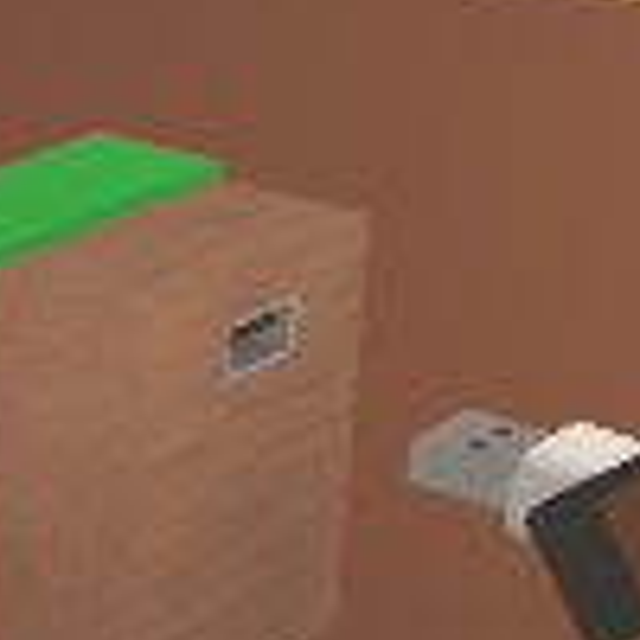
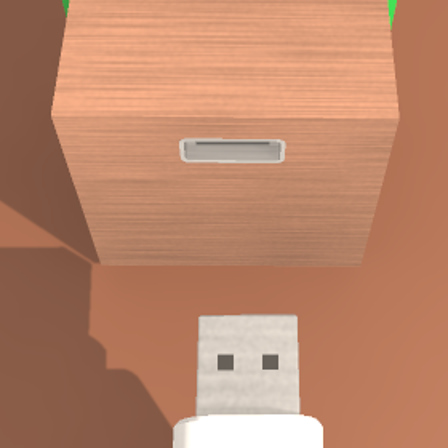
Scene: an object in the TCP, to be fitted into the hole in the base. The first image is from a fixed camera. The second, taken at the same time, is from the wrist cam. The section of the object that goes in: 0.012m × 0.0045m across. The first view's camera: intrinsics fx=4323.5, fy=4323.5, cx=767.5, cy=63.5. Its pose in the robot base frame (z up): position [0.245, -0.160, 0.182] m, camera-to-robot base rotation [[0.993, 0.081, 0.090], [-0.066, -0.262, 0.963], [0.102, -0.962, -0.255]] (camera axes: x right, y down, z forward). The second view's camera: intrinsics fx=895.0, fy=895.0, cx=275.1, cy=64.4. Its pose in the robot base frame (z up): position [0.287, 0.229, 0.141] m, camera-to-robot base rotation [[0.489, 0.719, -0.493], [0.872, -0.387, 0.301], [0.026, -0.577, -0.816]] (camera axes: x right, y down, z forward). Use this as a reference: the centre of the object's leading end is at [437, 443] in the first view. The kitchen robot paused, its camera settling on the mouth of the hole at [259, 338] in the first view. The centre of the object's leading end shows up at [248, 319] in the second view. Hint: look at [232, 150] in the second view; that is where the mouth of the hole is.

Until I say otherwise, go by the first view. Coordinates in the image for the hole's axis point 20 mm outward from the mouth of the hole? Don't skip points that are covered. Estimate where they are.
[432, 383]

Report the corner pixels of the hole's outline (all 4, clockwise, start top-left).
[228, 330], [293, 300], [290, 346], [224, 378]

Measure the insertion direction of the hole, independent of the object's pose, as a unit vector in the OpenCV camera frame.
[-0.90, -0.20, 0.39]

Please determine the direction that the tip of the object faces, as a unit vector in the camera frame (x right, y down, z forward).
[-0.90, -0.25, 0.36]

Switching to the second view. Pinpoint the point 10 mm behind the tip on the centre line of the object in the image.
[248, 404]

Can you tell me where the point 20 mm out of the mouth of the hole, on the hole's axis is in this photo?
[228, 299]

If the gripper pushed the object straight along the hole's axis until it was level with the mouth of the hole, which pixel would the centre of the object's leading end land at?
[249, 176]

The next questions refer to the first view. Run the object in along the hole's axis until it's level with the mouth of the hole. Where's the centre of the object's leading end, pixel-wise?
[266, 397]

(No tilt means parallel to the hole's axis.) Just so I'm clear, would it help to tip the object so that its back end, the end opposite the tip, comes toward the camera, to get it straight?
Yes

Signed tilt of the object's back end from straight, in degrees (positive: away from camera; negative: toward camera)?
+2°

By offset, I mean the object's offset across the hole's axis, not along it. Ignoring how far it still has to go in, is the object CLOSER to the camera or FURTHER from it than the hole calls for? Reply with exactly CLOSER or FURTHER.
FURTHER

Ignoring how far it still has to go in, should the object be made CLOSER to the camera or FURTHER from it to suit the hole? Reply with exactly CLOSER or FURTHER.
CLOSER

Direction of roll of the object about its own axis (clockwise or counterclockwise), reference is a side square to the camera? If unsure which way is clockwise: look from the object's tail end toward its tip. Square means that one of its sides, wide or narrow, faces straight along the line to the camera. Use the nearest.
counterclockwise

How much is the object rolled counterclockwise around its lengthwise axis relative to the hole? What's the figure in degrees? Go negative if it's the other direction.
0

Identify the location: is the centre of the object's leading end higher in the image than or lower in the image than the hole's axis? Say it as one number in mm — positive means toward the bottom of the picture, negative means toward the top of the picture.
5.5

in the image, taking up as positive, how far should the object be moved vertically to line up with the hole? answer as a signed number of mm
+5.5 mm

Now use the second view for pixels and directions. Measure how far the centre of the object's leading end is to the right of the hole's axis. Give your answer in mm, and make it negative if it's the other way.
2.4

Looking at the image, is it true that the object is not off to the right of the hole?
No

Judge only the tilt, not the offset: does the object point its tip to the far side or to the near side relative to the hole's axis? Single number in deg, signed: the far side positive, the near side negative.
-4

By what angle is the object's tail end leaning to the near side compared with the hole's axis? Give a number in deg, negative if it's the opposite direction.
-4
